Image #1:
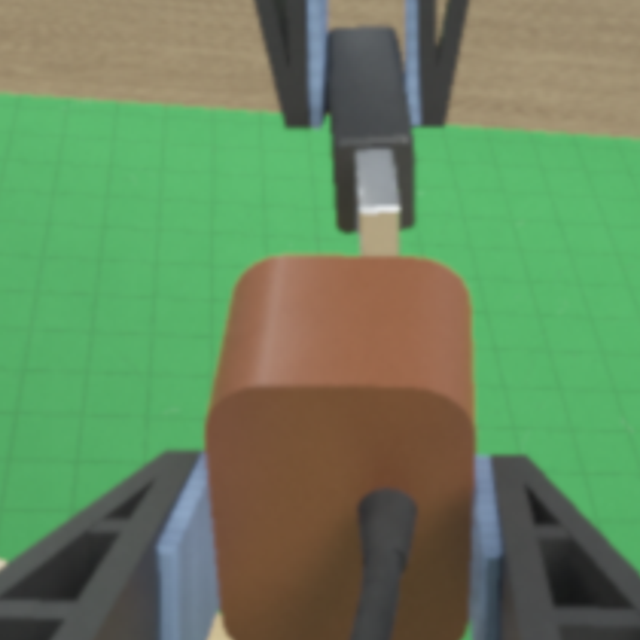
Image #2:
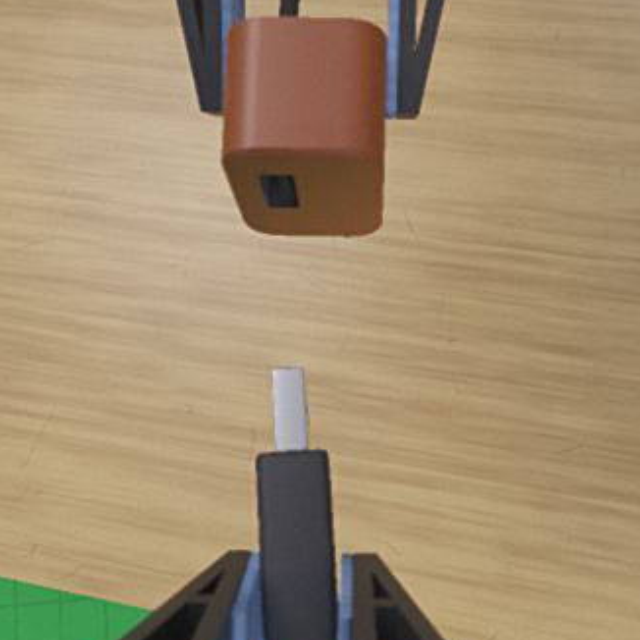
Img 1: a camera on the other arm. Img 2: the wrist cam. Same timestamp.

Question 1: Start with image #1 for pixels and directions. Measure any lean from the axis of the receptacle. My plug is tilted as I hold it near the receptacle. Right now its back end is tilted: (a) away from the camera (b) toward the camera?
b
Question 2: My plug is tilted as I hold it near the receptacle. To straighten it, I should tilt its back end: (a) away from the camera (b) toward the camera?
a
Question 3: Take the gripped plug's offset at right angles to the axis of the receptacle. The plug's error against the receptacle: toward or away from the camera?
Away
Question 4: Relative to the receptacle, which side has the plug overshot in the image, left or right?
Left
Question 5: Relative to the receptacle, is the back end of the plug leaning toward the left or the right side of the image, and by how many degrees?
Toward the left side, 5.6 degrees
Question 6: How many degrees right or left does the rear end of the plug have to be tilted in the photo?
5.6° right.
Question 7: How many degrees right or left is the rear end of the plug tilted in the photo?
5.6° left.
